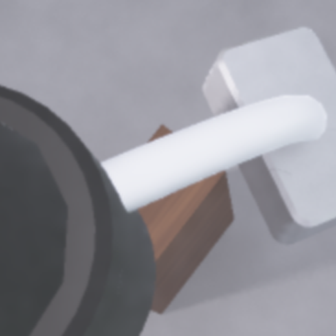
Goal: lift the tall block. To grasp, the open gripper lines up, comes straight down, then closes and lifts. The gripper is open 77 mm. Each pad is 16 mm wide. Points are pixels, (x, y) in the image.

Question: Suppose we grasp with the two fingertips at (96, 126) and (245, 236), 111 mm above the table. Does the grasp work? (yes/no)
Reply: yes
